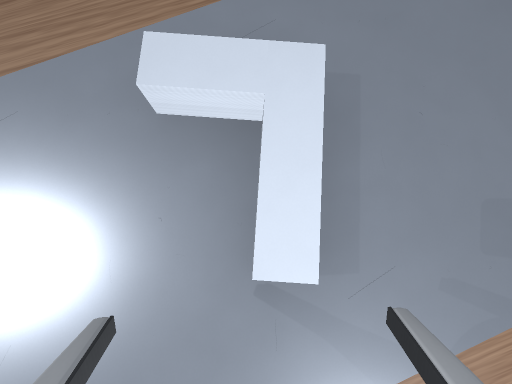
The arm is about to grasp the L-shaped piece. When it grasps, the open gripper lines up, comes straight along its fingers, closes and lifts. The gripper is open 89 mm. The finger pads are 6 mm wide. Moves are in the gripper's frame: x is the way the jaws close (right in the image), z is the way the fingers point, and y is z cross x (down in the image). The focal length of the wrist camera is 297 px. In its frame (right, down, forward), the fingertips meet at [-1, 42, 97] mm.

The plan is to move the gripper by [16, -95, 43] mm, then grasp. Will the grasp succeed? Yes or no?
No
